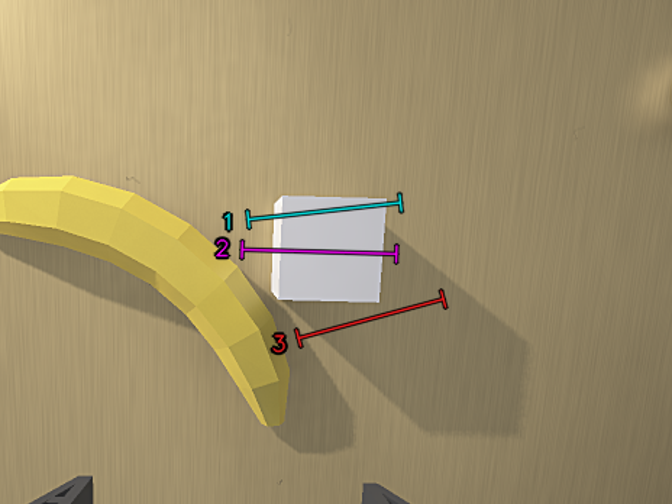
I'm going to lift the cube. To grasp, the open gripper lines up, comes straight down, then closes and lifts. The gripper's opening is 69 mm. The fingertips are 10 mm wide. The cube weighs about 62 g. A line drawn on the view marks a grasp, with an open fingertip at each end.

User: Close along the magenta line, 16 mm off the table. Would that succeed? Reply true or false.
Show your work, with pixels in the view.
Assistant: Open fingertips: (242, 249) and (396, 254)
Way in: clear.
The fingers overlap it by 25 mm from their tips.
Width at the pads: 40 mm
Once gripped, the pads press on it head-on.
Weight: about 62 g
Center of mass: (322, 249), 1 mm horizontally from the middle of where it's gripped
The pads can hold that.
Answer: true
